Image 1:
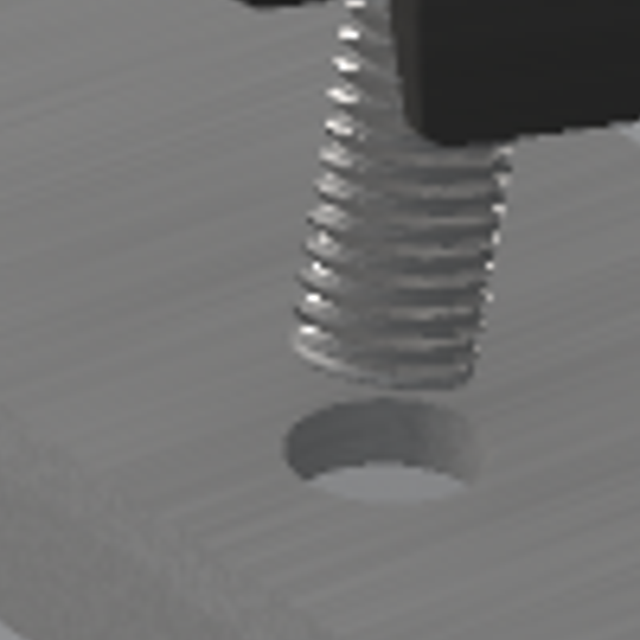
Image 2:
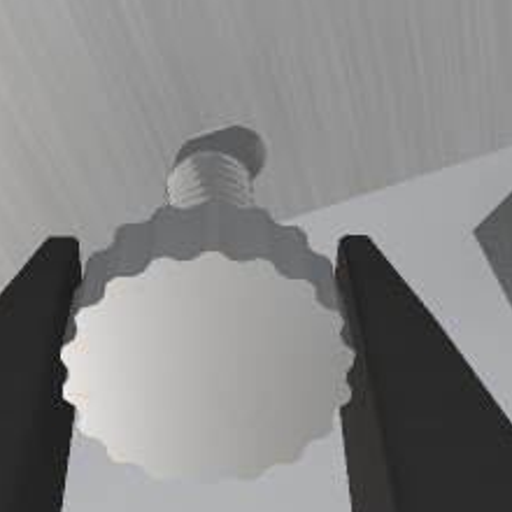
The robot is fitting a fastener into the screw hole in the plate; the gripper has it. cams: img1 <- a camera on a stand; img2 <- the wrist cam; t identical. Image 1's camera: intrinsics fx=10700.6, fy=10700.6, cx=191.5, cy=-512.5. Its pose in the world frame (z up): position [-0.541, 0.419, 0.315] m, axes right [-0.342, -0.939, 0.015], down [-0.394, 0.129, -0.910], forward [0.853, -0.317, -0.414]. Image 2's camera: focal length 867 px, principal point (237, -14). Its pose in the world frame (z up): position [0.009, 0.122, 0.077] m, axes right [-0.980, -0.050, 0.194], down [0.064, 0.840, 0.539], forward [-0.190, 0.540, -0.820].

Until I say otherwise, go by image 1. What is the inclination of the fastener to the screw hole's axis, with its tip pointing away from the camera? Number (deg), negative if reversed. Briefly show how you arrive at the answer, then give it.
If it were straight, the fastener would be seen about 61° from end-on
It's seen about 75° from end-on
Its rear end leans 75 - 61 = 14° farther from the camera, so its tip points closer to the camera
Answer: -14
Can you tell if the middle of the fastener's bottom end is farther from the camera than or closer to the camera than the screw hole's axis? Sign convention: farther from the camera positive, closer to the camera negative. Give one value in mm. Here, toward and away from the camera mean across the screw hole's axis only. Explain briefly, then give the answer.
Image 1: tip at (380, 363), screw hole at (388, 450)
Image 2: tip at (209, 185), screw hole at (221, 160)
Let g be the gap along the axis, d the offset away from image 1's camera, and s the offset to the right in image 1
s ≈ -0.7 mm
In image 1 it looks 5.2 mm out along the axis: 0.87 g + 0.49 d = 5.2
In image 2 it looks -2.3 mm across the axis (right is positive): -0.83 d + 0.56 s = -2.3
Solving: g = 4.7 mm, d = 2.3 mm
Answer: 2.3
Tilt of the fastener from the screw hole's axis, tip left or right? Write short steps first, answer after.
Tip at (380, 363)
10 mm back along its center line: (408, 207)
If it were straight, that would be at (383, 219)
The difference has a component of 23.9 px right
At about 16.42 px/mm, that's 23.9 / 16.42 = 1.5 mm
Its rear end leans asin(1.5 / 10) = 9° that way, so its tip points left
Answer: left
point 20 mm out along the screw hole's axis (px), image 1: (396, 161)
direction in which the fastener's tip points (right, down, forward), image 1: [-0.17, 0.97, 0.18]
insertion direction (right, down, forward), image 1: [-0.02, 0.91, 0.41]
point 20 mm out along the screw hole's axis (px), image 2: (251, 278)
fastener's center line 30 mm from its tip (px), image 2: (208, 350)
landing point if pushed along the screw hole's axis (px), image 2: (203, 161)
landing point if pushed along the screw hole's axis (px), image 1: (378, 430)
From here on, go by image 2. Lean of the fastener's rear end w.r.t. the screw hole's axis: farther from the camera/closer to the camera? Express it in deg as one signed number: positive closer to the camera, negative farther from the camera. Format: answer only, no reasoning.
15
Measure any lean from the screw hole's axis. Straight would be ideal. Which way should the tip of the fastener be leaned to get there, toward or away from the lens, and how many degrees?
Toward the lens, 15°
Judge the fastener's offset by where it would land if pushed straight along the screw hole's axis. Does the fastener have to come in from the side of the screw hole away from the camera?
No
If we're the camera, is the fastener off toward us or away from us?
toward us
